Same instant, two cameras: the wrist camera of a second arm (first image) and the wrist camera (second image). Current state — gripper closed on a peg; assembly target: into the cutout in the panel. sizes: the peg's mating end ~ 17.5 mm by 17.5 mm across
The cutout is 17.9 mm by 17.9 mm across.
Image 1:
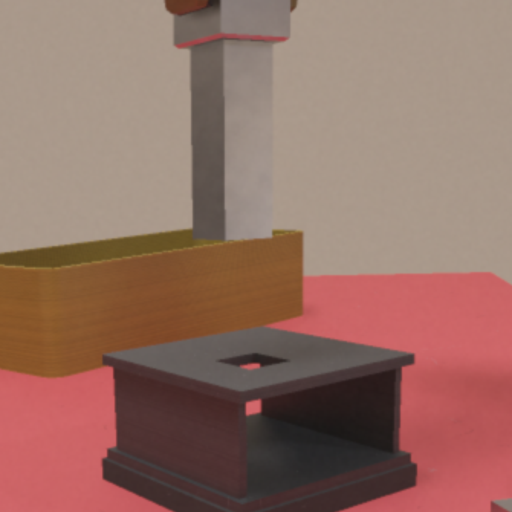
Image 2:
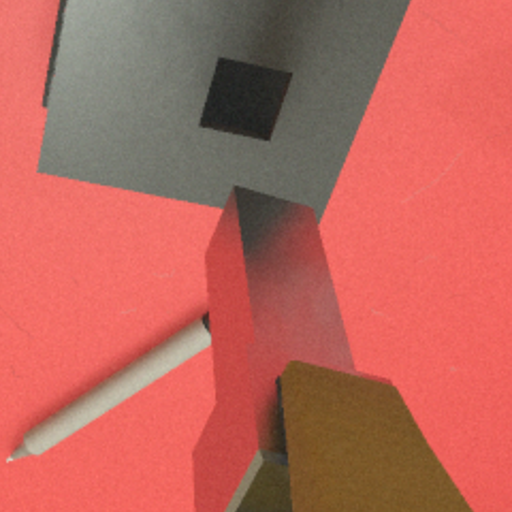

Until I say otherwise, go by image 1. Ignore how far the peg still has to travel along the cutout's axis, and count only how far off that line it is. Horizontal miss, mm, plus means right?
-6.1 mm

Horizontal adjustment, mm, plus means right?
6.1 mm

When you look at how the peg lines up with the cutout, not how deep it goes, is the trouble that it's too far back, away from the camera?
No

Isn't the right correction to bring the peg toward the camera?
No

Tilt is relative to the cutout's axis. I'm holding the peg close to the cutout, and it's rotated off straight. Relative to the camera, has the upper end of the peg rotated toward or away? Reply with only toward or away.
away
